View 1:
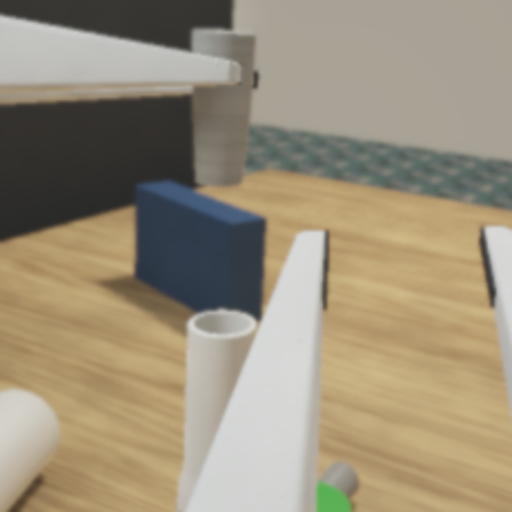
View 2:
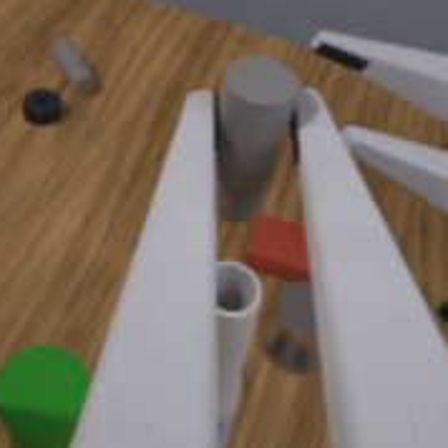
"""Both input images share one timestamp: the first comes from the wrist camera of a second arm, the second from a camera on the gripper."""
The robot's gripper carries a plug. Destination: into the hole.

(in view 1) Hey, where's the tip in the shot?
[219, 181]
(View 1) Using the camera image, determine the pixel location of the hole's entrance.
[222, 323]
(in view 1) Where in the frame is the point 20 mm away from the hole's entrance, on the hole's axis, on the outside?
[225, 253]
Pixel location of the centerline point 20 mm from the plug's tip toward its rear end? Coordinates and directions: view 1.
[222, 108]
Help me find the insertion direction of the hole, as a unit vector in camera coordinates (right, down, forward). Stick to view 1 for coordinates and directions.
[-0.06, 0.98, 0.18]
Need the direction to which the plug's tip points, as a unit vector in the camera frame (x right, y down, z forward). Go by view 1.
[-0.06, 0.98, 0.18]
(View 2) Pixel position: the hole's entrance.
[230, 287]
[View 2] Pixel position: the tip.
[235, 203]
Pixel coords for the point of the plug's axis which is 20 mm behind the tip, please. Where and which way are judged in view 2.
[247, 146]
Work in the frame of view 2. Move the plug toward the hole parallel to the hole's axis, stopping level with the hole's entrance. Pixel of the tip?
[215, 297]
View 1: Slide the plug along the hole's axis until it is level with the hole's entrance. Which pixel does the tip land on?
[214, 316]
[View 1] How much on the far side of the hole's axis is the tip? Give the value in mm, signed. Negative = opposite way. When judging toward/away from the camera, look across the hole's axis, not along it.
5.0
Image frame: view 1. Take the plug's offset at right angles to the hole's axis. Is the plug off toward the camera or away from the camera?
away from the camera
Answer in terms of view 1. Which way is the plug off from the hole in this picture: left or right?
left
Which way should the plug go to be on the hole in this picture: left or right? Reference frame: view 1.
right
